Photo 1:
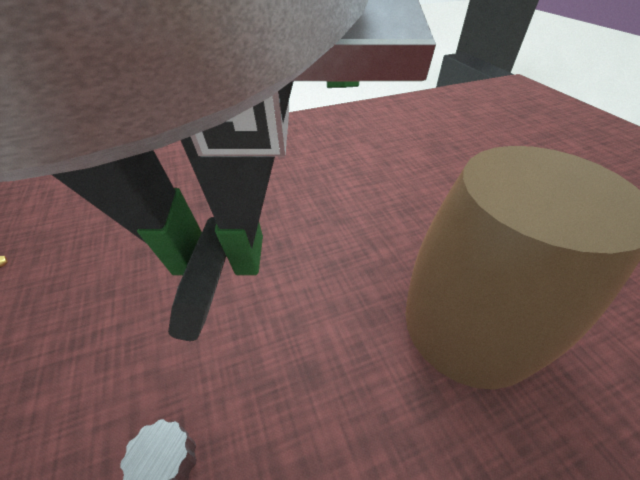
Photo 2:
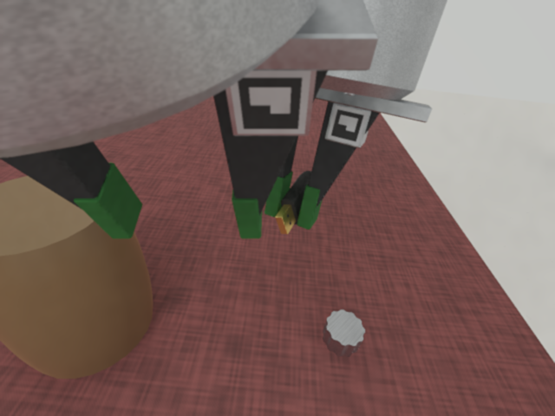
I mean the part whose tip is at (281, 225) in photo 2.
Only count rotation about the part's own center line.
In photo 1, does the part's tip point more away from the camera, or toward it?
Away
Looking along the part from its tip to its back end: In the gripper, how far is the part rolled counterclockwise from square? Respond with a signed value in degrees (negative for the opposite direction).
21
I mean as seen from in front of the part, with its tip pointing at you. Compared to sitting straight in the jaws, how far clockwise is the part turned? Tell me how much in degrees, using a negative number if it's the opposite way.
-21
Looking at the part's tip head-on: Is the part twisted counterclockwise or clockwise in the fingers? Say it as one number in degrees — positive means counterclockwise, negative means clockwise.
21
